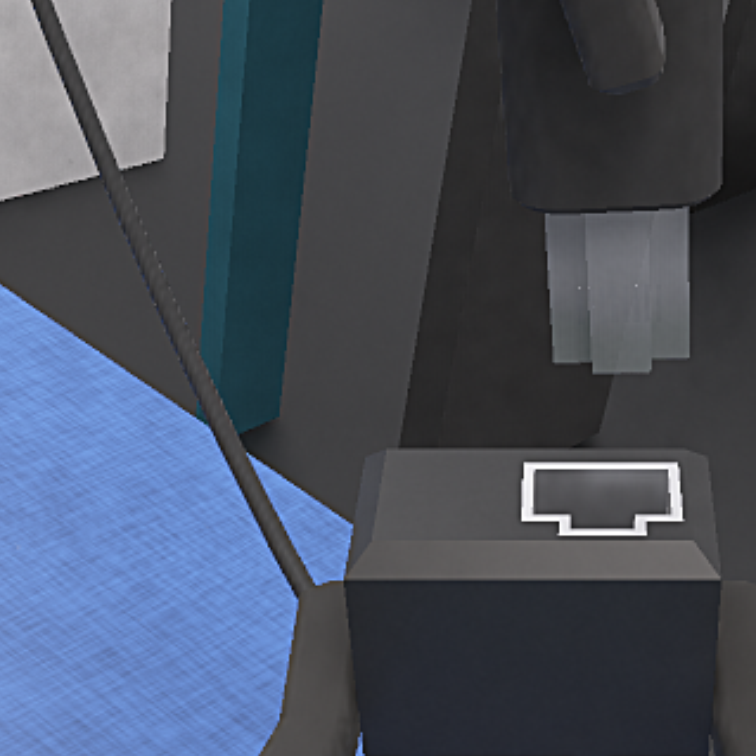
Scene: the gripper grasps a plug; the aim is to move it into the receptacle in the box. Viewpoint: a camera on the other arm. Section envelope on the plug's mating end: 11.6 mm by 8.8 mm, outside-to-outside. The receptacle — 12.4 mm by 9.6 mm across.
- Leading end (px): (621, 344)
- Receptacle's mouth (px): (601, 492)
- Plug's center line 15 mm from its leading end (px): (615, 178)
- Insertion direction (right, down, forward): [0.00, 0.77, 0.64]
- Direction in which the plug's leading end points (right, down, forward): [0.05, 0.79, 0.62]
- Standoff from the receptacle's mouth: 1.27 cm
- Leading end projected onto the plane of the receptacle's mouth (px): (618, 467)
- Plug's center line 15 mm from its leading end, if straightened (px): (624, 180)
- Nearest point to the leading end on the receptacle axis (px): (603, 368)
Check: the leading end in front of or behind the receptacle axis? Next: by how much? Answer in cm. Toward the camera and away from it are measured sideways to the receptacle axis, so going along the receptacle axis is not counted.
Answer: 0.41 cm behind
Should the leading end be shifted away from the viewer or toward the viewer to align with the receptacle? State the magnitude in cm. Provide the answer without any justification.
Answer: 0.41 cm toward
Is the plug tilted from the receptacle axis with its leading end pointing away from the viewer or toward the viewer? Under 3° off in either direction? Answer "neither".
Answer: neither
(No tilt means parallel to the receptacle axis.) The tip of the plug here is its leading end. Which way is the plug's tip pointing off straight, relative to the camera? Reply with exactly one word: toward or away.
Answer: toward
